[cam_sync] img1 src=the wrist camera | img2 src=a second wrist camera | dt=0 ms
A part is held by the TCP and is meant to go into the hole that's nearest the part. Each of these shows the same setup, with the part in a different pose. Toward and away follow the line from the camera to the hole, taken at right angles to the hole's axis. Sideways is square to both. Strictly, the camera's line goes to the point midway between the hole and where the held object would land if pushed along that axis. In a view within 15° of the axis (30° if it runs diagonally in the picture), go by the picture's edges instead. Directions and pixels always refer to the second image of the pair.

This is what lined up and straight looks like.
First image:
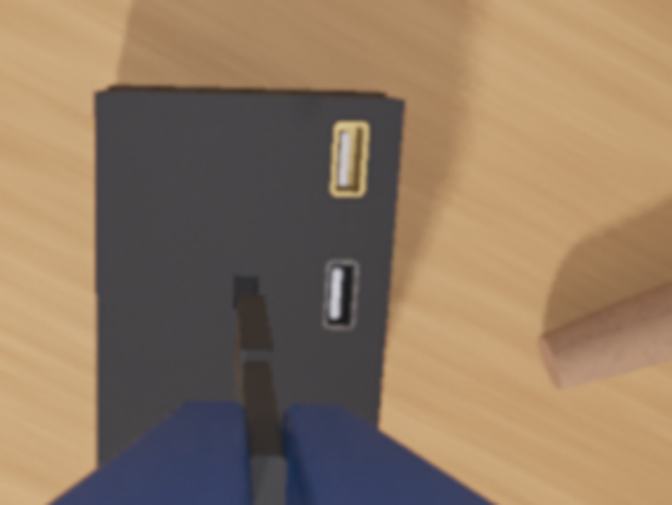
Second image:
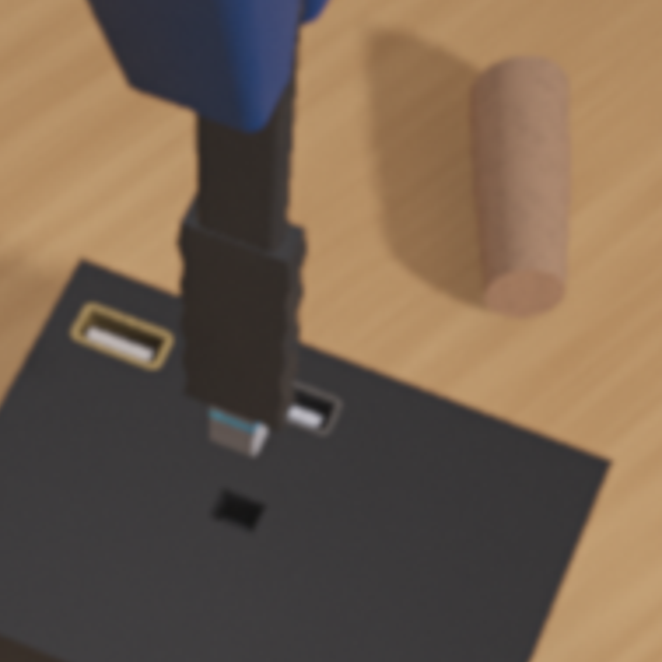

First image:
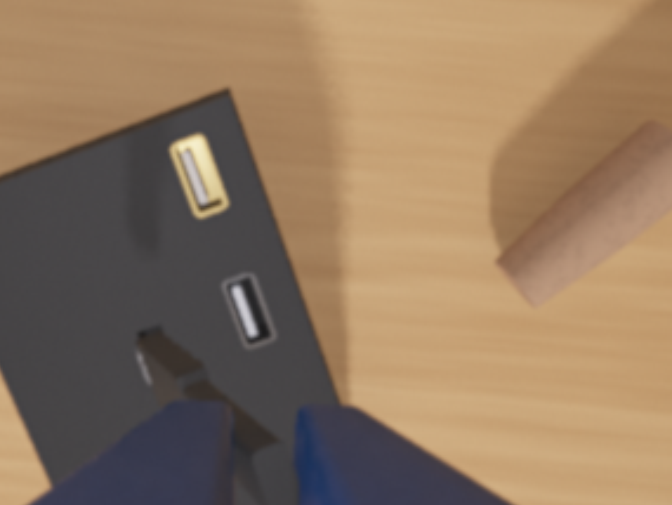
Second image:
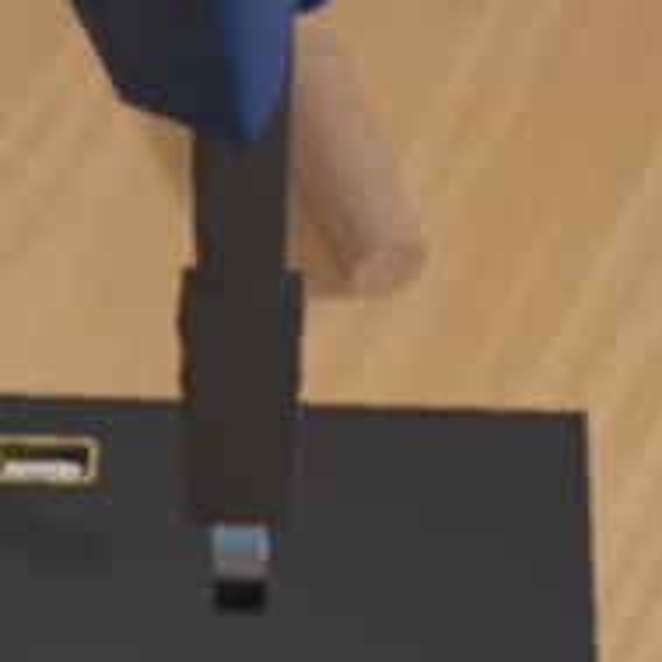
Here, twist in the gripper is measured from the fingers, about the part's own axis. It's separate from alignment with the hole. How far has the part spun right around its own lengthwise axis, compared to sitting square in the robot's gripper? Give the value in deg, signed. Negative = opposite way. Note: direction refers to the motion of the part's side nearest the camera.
21.1
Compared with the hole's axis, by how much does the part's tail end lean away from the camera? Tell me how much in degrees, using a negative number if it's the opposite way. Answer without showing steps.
16.0
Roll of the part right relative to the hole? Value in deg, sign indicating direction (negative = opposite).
-1.7
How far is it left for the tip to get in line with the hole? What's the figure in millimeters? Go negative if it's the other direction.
0.0
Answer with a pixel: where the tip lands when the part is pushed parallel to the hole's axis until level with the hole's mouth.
(239, 598)

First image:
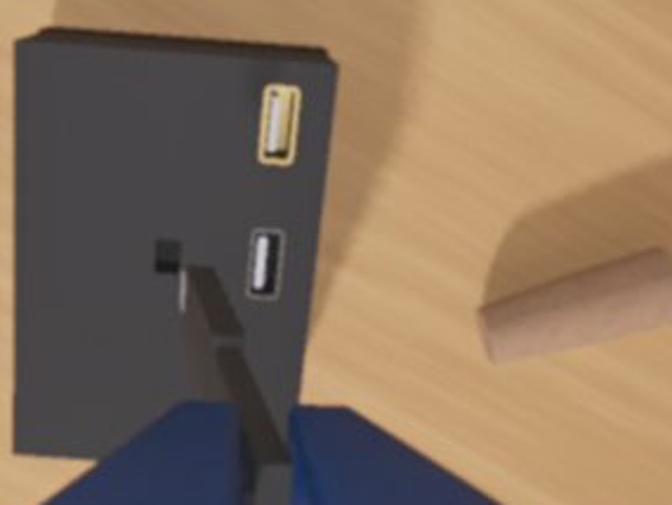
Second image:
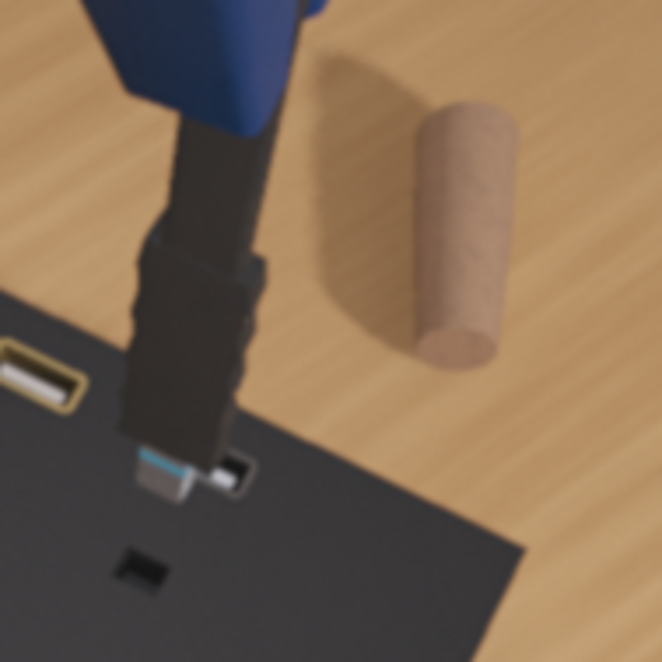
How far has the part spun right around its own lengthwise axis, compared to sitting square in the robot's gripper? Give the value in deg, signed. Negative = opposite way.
-2.4
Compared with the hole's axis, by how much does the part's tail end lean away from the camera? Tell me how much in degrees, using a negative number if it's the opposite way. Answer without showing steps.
8.0
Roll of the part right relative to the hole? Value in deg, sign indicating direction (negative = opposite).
0.4
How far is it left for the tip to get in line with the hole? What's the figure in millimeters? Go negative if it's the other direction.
2.3
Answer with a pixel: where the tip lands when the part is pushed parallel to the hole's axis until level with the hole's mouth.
(160, 539)

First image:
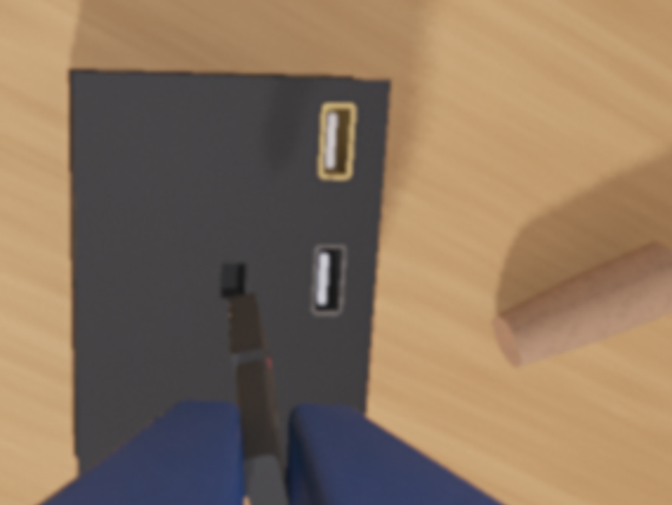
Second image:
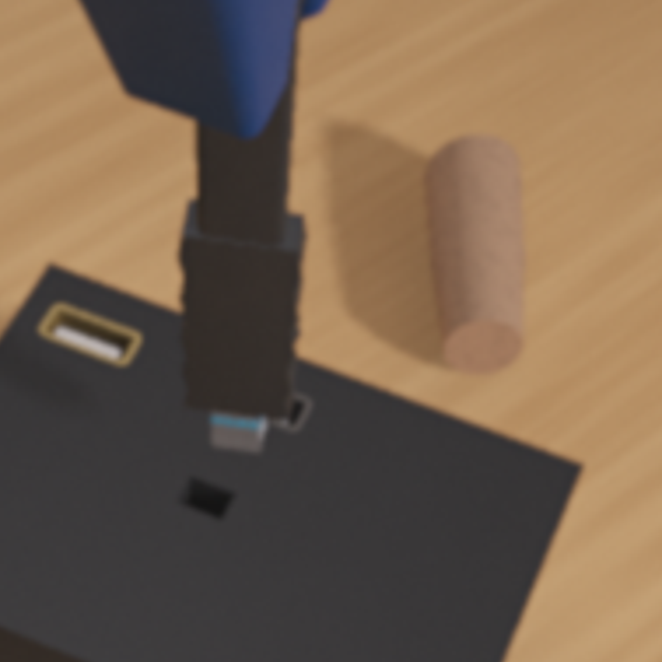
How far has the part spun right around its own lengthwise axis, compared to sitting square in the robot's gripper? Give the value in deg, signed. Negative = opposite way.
14.4
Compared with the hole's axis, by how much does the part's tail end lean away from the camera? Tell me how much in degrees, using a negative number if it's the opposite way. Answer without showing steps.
-9.0
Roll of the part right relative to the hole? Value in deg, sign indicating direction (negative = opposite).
14.4
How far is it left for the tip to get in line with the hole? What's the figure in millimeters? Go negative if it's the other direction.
3.4
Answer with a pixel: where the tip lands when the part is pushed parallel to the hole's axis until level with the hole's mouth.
(231, 506)

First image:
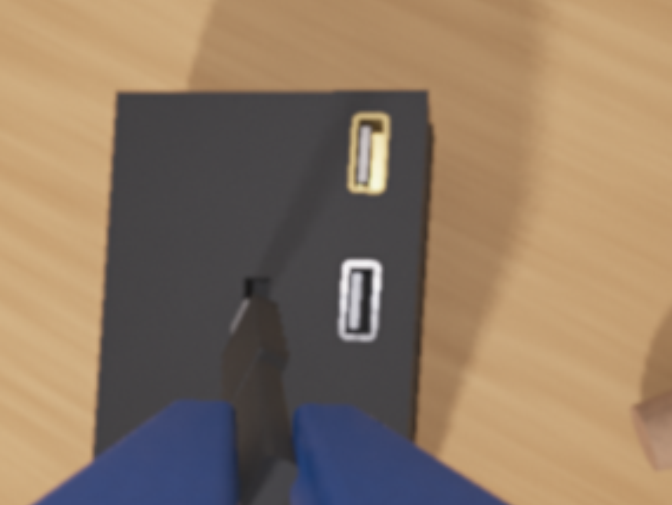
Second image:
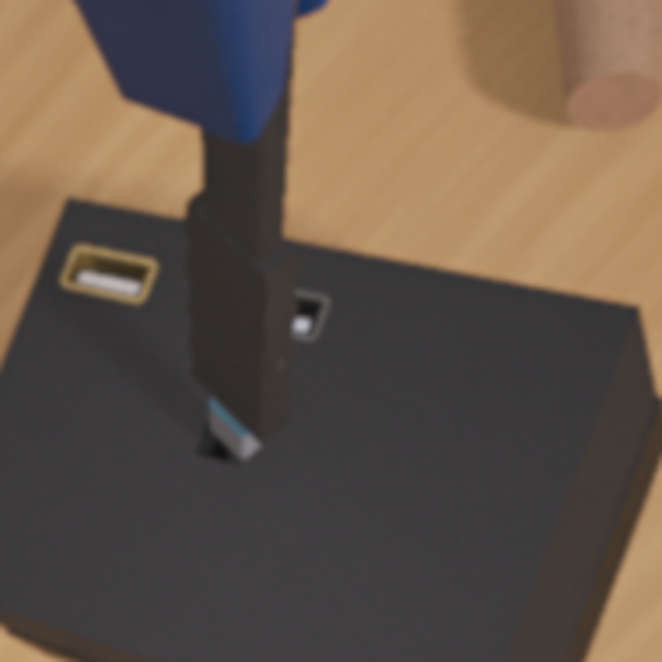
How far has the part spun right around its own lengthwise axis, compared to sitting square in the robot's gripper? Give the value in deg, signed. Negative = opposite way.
-24.3
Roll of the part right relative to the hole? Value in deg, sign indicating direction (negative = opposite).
-24.3
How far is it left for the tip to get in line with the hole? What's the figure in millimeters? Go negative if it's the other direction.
1.9
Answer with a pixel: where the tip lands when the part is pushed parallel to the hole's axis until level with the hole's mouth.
(252, 451)
